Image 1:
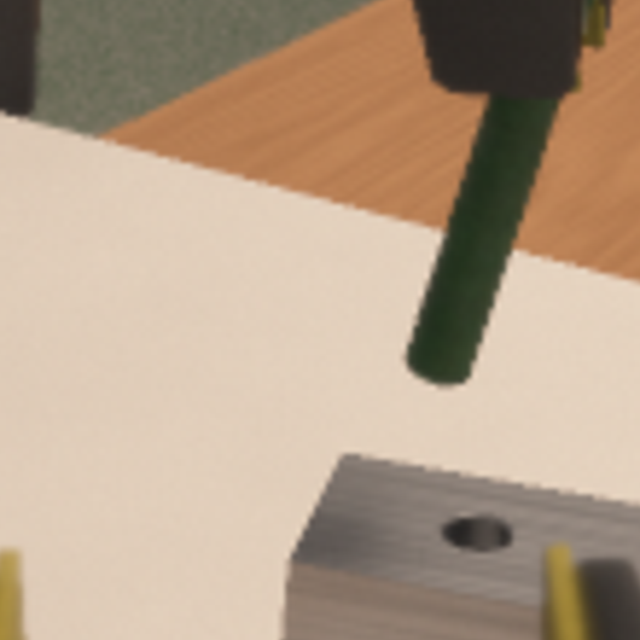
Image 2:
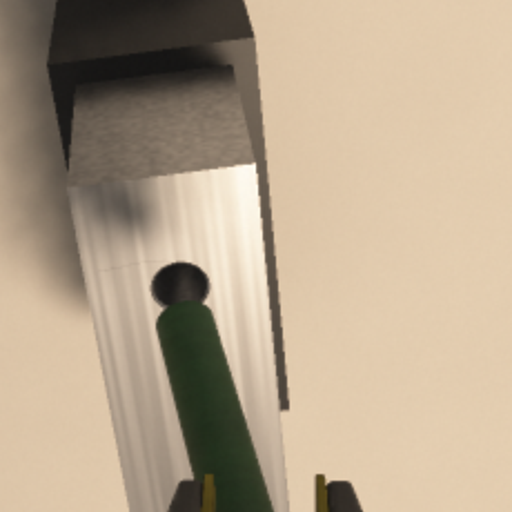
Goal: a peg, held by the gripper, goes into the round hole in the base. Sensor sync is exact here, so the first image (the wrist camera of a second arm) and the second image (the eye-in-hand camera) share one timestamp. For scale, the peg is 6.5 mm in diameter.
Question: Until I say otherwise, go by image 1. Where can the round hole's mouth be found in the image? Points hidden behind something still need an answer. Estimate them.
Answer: (477, 531)

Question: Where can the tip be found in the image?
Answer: (434, 374)

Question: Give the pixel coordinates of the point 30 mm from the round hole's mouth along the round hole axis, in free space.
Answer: (511, 245)

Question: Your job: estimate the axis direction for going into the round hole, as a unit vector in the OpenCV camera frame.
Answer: [-0.04, 0.94, 0.33]

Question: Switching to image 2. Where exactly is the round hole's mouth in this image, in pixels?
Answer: (180, 287)

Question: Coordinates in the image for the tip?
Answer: (183, 318)

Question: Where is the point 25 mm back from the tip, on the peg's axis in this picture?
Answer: (233, 498)

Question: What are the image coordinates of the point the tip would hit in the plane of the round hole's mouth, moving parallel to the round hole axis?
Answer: (177, 247)

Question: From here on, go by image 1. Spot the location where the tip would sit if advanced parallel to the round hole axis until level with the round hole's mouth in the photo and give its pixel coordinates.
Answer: (418, 519)

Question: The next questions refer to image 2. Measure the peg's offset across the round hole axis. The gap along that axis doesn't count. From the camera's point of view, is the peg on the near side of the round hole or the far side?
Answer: The near side.

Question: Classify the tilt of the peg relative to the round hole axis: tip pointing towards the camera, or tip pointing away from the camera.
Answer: Towards

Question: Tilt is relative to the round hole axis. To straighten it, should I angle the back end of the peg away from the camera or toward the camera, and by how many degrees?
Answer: Toward the camera, 10 degrees

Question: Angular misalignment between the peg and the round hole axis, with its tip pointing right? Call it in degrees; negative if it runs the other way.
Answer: -8

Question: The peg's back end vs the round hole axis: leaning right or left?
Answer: Right

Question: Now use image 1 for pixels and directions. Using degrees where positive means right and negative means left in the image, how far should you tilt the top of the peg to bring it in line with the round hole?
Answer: -11°
